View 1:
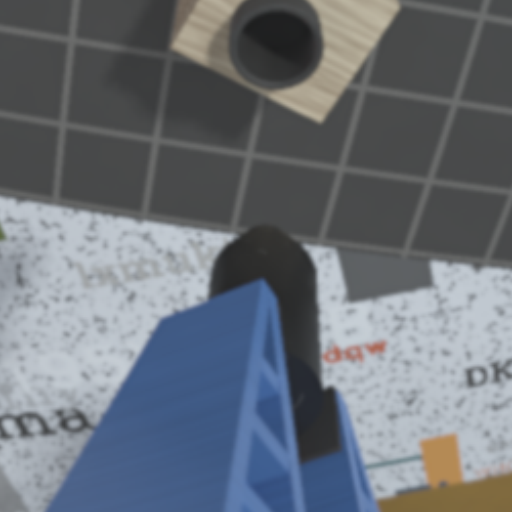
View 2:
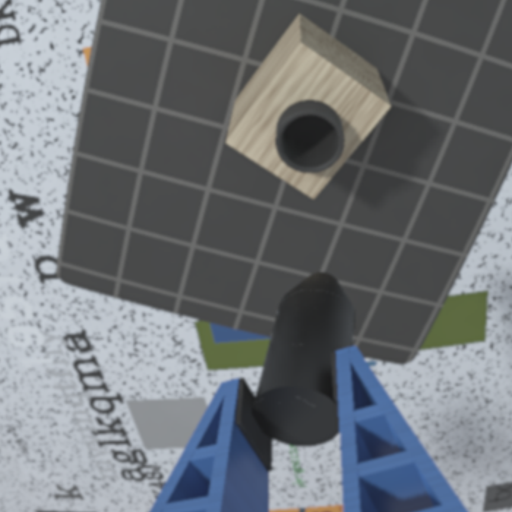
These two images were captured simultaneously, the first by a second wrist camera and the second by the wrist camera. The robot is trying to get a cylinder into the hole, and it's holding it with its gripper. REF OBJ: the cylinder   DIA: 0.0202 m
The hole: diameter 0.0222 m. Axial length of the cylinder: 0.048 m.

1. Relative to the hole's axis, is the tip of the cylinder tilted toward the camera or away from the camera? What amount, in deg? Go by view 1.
away, 8°
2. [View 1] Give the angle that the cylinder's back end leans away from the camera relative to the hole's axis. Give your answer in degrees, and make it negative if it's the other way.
-8
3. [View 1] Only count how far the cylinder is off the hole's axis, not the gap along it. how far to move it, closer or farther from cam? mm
closer, 1.7 mm
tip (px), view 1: (265, 246)
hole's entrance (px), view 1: (276, 48)
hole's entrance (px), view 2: (310, 142)
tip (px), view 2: (322, 286)
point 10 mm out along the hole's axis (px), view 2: (310, 153)
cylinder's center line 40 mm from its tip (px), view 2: (302, 391)
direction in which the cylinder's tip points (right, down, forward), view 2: [0.15, -0.44, 0.88]
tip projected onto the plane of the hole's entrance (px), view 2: (313, 154)
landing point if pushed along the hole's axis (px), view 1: (260, 54)
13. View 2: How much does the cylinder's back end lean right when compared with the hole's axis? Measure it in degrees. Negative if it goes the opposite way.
-8
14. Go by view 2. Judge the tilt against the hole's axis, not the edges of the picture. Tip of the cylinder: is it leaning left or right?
Right.
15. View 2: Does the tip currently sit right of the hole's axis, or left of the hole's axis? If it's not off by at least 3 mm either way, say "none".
none
